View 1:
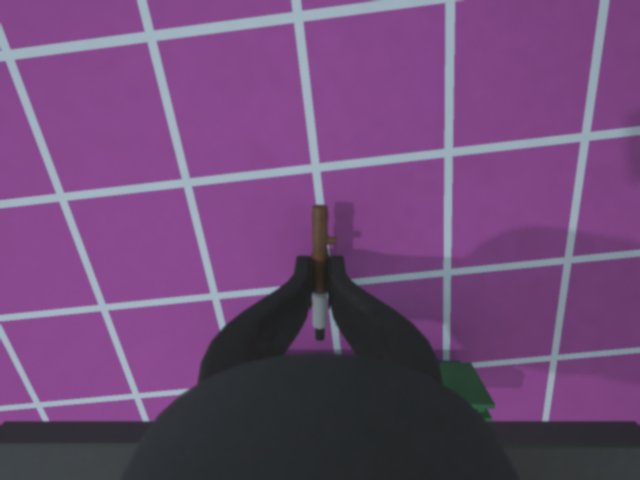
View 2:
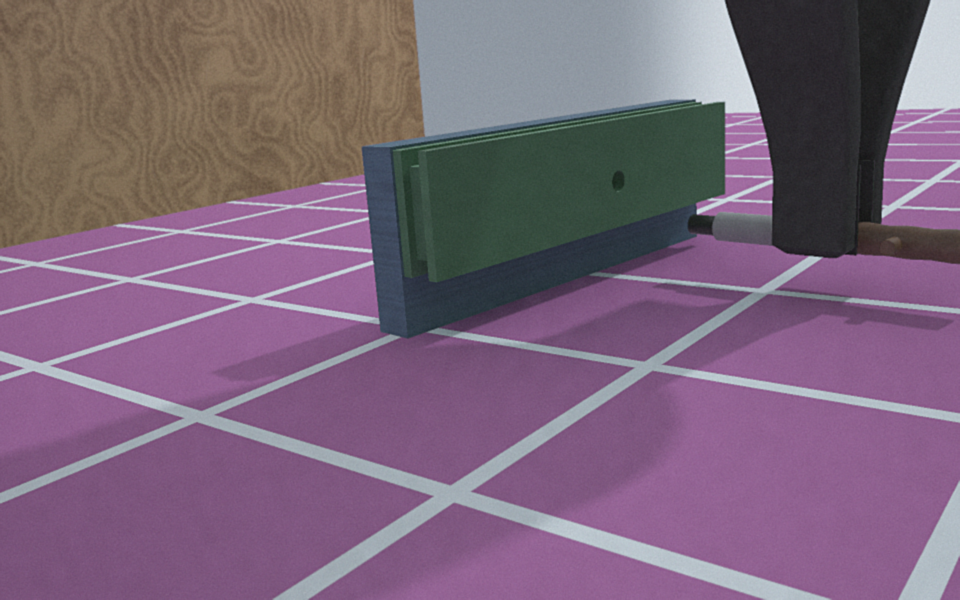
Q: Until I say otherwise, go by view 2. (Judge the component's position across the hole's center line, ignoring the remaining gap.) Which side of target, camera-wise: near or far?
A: Far.

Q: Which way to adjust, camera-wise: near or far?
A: Near.

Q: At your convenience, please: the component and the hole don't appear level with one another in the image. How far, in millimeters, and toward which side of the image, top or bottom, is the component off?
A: Toward the bottom, 9.2 mm

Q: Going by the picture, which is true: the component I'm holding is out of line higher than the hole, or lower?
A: lower

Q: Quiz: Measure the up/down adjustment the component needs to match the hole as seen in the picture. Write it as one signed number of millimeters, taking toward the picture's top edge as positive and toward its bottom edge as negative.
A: +9.2 mm
